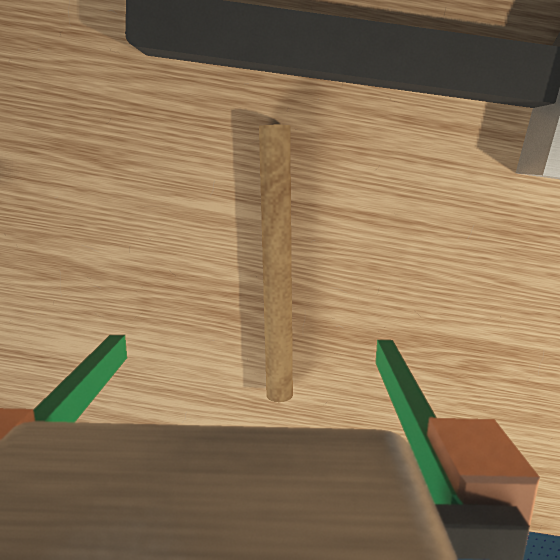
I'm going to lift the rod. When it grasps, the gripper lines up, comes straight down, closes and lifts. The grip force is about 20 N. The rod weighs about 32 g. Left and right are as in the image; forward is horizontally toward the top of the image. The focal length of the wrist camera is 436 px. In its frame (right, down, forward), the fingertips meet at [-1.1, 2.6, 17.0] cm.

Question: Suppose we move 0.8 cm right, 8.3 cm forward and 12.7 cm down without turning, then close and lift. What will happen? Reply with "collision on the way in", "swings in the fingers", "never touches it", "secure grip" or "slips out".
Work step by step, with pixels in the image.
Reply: Open fingertips: [201, 137] and [357, 139]
Their height above the table: 0.8 cm
Way in: clear.
The fingers overlap it by 1.1 cm from their tips.
Width at the pads: 1.8 cm
Once gripped, the pads press on it head-on.
Weight: about 32 g
Center of mass: [277, 271], 8.5 cm horizontally from the middle of where it's gripped
The pads can hold that.
Answer: secure grip

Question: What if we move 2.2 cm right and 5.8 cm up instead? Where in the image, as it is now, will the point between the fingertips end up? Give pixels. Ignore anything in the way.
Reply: [316, 442]

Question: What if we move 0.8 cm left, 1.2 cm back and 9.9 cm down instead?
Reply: [251, 298]

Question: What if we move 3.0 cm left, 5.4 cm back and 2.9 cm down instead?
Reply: [197, 423]

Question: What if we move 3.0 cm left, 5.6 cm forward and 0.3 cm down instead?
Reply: [166, 202]

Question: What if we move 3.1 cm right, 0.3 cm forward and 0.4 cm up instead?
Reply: [332, 345]

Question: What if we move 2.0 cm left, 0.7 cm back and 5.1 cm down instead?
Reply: [220, 317]

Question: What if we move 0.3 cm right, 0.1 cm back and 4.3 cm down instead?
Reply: [264, 311]

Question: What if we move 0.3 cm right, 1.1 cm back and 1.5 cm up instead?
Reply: [256, 391]
